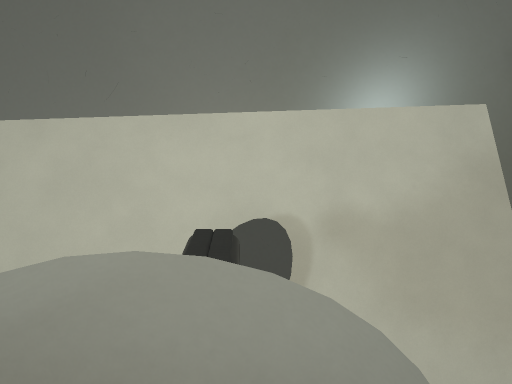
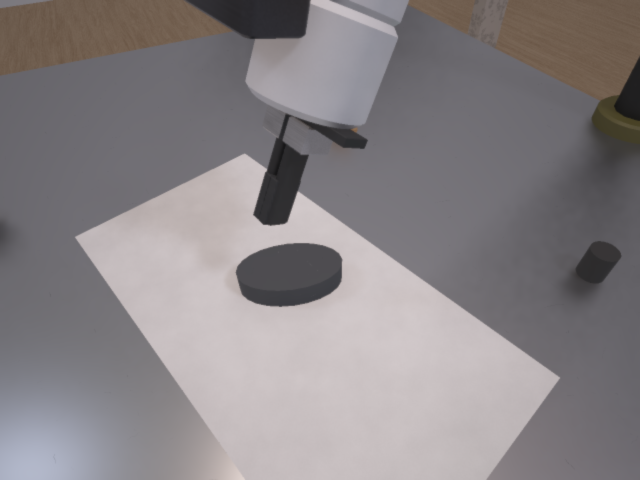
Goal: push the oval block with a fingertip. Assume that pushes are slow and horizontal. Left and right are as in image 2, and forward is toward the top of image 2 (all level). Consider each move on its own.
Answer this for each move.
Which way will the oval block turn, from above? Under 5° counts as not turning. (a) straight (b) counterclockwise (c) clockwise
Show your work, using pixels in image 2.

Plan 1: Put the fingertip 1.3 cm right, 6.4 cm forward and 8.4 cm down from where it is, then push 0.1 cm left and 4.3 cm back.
Center of mass: [290, 273]
Path: [298, 236] to [296, 271]
Looking along the push, its line passes 0.5 cm left of the center of mass.
Pushing on the left turns it clockwise.
Answer: c

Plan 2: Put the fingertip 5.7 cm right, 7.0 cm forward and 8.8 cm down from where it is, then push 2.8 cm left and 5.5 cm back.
Center of mass: [290, 273]
Path: [344, 234] to [315, 279]
Looking along the push, its line passes 2.0 cm left of the center of mass.
Pushing on the left turns it clockwise.
Answer: c

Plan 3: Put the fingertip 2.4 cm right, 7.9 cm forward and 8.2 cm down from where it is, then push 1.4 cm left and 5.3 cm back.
Center of mass: [290, 273]
Path: [310, 224] to [293, 265]
The line of the push goes through the center of mass.
That leaves almost no lever to turn it.
Answer: a
